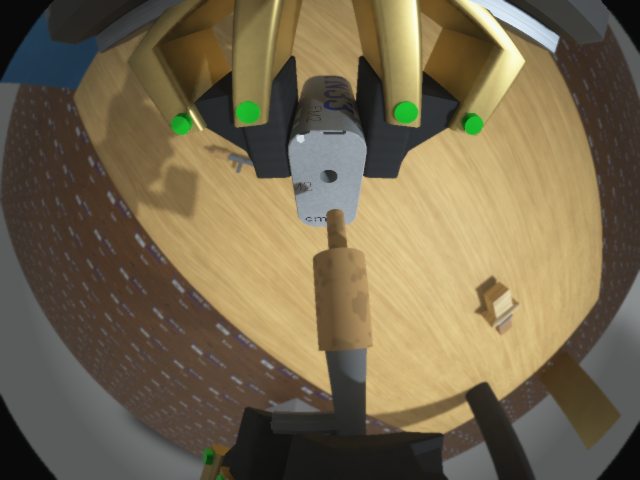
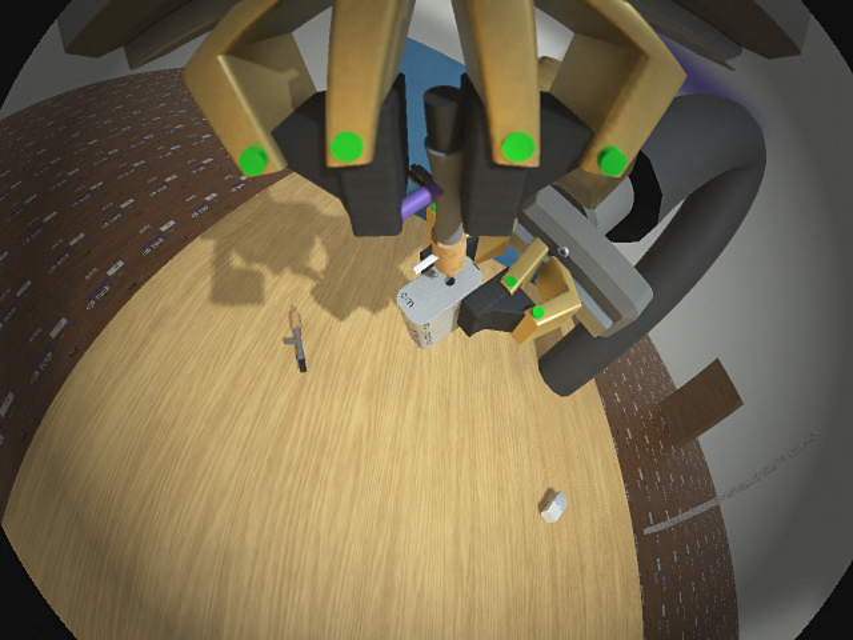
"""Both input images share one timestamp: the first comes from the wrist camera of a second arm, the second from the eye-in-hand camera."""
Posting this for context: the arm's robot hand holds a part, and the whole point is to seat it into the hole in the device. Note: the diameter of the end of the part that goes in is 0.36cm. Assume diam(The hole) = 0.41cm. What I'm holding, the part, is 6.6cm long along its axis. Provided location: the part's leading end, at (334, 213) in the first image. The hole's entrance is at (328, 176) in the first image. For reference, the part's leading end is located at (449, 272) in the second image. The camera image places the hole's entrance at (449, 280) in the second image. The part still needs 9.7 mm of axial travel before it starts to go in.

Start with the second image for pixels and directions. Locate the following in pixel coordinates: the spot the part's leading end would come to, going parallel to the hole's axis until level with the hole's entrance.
(449, 285)
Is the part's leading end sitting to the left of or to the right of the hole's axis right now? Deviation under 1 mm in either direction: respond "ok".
ok
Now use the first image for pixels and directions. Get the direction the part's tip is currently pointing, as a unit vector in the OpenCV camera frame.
[-0.06, -0.89, 0.45]
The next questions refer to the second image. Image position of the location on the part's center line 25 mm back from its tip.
(448, 234)
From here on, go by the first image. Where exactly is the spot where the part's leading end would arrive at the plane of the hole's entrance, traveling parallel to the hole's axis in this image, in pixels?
(334, 180)
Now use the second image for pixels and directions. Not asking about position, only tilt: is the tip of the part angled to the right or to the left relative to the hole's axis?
Right
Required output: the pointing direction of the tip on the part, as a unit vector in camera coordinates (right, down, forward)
[0.05, 0.24, 0.97]
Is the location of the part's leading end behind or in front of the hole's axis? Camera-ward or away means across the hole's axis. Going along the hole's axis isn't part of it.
In front
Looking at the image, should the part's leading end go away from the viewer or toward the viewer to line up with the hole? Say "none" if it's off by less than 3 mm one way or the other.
none
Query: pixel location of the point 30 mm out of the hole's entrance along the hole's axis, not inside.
(452, 231)
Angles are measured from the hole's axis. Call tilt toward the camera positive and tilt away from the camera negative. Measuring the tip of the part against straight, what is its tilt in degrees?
-6°
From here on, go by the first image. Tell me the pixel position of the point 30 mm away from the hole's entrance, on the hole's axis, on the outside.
(329, 313)
